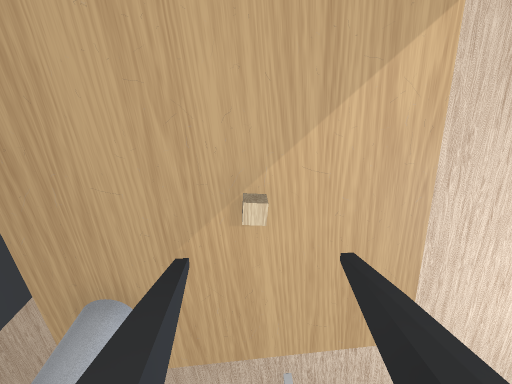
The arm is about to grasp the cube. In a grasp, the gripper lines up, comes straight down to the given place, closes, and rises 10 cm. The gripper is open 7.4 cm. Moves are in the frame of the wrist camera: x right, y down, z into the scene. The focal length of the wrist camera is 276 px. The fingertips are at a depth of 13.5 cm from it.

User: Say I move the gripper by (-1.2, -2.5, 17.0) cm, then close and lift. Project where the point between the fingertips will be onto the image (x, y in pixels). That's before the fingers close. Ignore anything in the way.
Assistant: (249, 198)

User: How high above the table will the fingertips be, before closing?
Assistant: 1.3 cm

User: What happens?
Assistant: It's held firmly, and lifts cleanly.

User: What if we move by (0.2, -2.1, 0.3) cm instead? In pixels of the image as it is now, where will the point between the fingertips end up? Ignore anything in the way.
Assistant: (270, 216)

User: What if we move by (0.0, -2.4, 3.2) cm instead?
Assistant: (263, 206)

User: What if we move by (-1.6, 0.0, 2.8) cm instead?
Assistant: (236, 247)

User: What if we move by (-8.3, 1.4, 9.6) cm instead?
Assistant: (161, 248)

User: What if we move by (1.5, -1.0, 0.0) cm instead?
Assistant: (296, 239)

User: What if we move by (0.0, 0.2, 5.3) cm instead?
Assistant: (262, 243)

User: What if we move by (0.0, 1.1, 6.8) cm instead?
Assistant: (262, 251)

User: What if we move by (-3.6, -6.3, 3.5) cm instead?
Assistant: (205, 141)
